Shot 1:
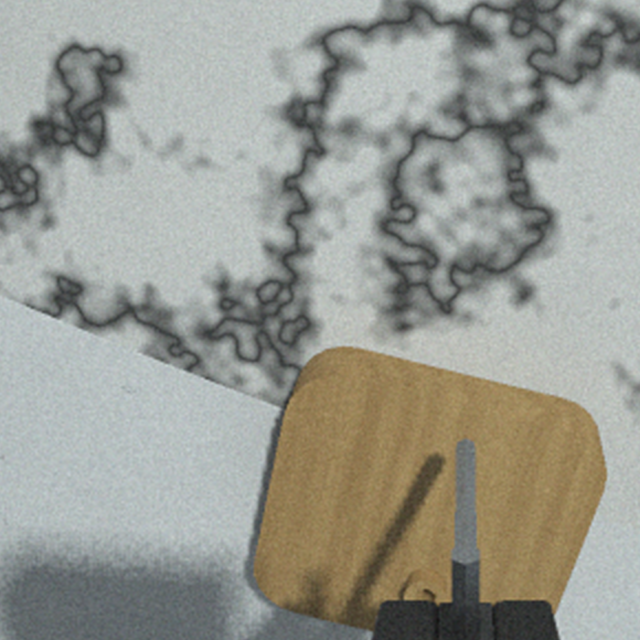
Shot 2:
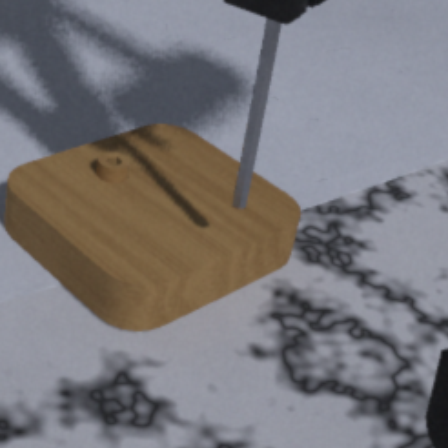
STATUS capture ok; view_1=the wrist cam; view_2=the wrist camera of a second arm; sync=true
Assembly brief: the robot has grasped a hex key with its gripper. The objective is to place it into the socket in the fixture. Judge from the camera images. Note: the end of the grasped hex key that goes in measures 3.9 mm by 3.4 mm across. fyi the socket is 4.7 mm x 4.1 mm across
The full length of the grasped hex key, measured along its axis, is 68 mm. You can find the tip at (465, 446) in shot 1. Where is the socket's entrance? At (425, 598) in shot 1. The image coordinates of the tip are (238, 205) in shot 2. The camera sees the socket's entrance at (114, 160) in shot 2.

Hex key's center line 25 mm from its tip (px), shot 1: (465, 522)
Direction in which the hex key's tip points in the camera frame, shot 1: [0.00, -0.32, 0.95]
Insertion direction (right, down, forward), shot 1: [0.02, -0.31, 0.95]
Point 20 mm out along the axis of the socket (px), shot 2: (122, 97)
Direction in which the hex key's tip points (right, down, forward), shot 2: [-0.11, 0.90, 0.43]
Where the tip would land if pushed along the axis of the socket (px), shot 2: (231, 237)
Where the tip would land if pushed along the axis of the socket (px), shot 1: (466, 421)
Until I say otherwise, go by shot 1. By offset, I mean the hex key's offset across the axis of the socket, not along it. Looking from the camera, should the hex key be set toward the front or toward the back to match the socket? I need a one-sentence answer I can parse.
It should be set toward the back.
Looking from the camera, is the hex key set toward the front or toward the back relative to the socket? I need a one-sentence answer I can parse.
It is set toward the front.
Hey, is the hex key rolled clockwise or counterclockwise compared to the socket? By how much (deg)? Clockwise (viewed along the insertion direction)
Can't tell exactly from this view: somewhere between 6.0° counterclockwise and 41.0° counterclockwise. A closer look or another angle would help.
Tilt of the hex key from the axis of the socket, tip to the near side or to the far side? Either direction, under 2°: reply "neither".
neither
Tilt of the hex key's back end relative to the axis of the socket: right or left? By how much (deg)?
Right, 0.9°
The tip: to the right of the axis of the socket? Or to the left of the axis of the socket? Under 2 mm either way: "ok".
Right
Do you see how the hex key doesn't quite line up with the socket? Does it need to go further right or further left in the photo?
It needs to go further left.
